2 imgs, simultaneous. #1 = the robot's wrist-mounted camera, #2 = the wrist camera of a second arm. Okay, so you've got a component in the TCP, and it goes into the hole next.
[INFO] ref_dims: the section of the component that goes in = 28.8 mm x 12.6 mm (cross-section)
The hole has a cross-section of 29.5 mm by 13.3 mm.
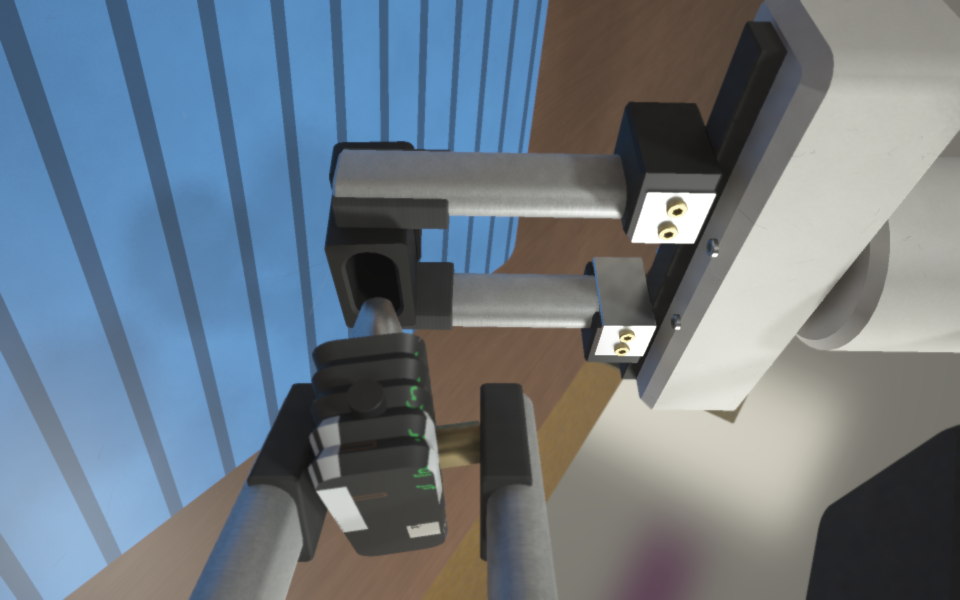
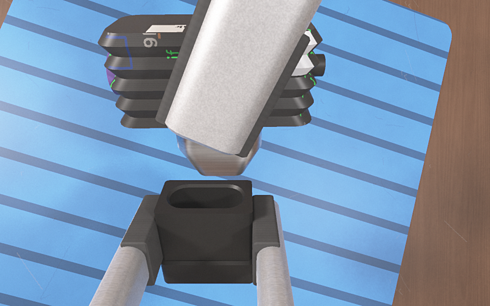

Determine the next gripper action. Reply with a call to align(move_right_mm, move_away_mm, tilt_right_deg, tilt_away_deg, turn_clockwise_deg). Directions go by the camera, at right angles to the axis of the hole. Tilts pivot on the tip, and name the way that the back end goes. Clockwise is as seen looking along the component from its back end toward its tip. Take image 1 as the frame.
align(-2.0, 7.5, -5, 1, 1)
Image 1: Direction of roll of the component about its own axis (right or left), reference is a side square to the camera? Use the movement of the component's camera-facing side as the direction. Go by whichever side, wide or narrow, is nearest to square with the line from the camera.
Left
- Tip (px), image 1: [379, 317]
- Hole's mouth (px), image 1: [374, 289]
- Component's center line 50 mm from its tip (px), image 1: [390, 513]
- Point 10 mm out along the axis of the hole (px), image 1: [372, 318]
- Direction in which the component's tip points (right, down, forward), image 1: [-0.14, -0.80, 0.59]
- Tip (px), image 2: [221, 169]
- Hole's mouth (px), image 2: [206, 195]
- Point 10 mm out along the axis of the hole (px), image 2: [204, 175]
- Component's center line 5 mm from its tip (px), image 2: [220, 158]
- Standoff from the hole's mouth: 14.8 mm
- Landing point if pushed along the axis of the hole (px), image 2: [223, 200]
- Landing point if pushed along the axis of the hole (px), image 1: [382, 272]
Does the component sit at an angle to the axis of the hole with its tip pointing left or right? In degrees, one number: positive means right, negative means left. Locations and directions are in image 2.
1
